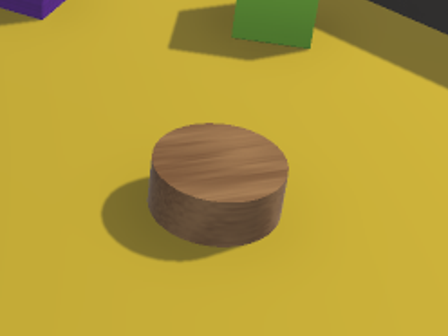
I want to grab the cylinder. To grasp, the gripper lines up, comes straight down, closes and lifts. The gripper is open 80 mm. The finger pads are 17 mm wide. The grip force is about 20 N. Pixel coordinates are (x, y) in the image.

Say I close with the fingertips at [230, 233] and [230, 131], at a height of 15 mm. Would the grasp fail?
No.
